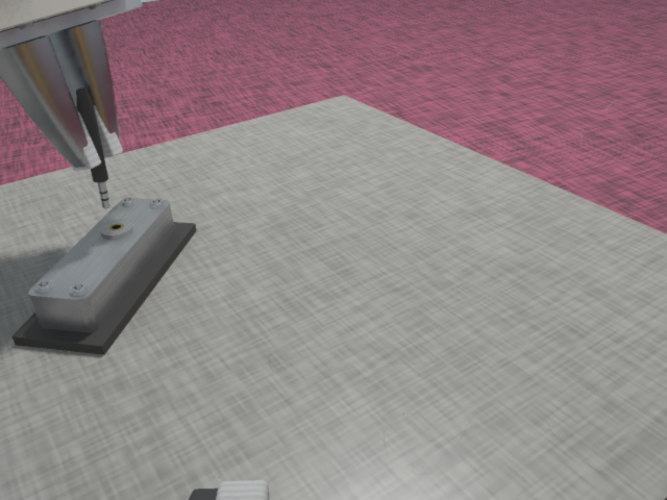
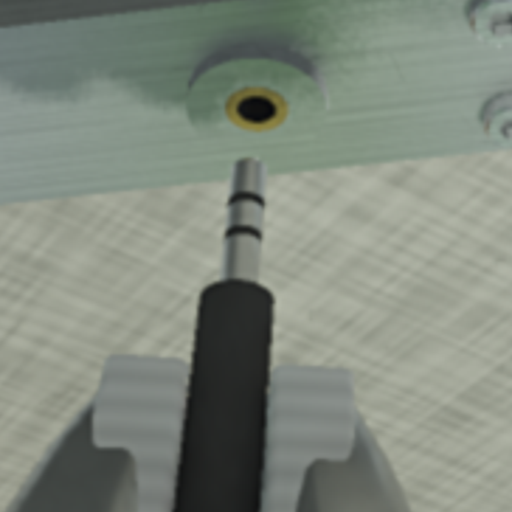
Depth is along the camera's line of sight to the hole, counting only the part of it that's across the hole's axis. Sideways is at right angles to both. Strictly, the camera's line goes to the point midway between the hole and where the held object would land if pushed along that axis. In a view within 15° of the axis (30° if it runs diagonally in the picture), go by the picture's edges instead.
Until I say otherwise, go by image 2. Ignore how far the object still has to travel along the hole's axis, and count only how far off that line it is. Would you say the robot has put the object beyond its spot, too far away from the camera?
No

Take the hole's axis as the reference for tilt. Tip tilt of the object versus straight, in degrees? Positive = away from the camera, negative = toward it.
-4°

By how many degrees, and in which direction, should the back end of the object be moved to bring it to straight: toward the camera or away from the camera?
4°, toward the camera
